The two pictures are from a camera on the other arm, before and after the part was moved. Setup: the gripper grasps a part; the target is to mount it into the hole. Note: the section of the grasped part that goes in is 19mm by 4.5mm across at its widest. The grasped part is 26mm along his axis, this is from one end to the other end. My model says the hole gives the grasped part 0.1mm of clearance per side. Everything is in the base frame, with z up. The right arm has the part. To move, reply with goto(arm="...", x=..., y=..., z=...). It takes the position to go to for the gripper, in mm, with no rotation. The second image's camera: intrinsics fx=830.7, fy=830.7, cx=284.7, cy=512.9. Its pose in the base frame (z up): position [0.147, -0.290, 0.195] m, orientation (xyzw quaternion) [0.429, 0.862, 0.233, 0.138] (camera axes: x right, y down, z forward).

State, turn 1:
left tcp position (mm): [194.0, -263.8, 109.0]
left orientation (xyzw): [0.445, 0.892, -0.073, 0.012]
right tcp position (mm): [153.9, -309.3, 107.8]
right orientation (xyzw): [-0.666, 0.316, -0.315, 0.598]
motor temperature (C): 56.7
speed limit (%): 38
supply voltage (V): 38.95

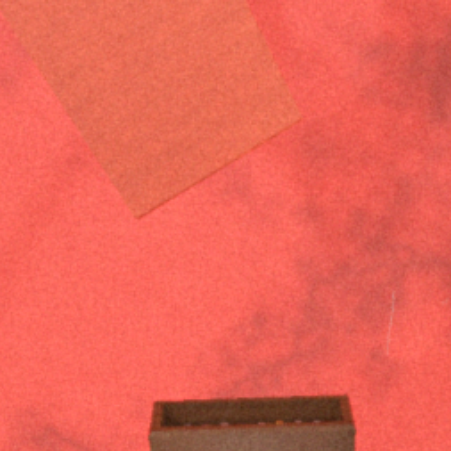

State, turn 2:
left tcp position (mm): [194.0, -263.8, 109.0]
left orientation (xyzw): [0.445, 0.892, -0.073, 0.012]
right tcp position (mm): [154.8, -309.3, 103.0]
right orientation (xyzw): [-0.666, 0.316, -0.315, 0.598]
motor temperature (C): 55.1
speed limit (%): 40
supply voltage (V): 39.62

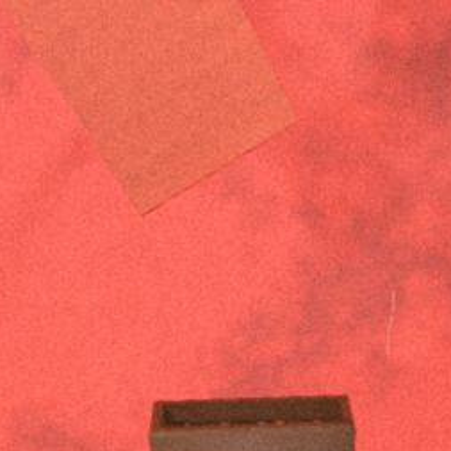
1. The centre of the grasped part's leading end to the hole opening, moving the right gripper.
goto(arm="right", x=170.7, y=-292.7, z=114.9)

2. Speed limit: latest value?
40%

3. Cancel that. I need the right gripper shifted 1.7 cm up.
goto(arm="right", x=154.8, y=-309.3, z=120.0)
